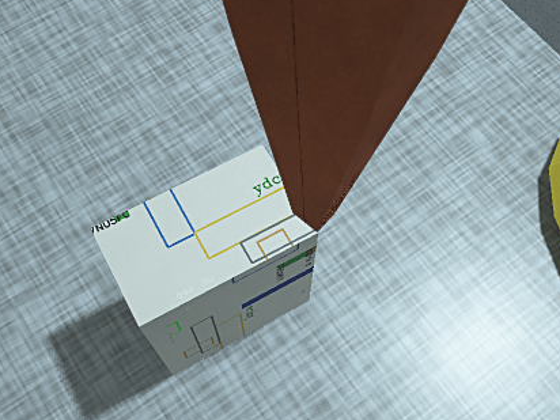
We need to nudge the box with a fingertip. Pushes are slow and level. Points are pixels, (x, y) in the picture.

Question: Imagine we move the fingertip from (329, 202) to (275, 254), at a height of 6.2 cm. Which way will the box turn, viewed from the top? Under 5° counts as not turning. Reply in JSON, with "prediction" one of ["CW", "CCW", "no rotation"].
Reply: {"prediction": "CW"}
